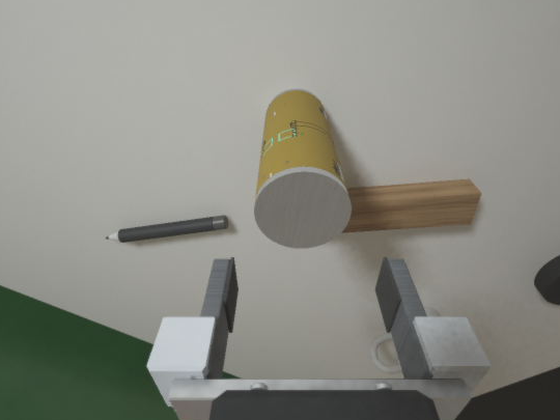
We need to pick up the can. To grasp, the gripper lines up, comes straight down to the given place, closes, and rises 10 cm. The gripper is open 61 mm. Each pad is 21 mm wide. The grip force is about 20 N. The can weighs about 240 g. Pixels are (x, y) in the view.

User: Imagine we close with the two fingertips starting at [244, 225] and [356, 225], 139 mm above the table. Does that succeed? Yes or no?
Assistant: No
